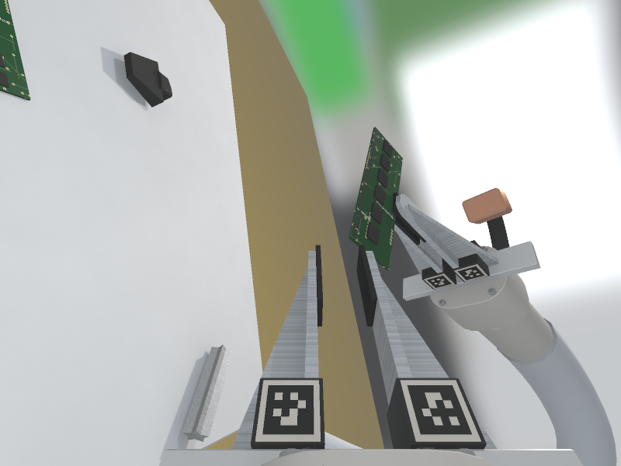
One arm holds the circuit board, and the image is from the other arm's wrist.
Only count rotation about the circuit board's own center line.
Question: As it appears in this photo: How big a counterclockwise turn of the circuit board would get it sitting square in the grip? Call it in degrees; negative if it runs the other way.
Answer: 4
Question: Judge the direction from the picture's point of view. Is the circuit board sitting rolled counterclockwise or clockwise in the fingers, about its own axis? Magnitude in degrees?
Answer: clockwise, 4 degrees
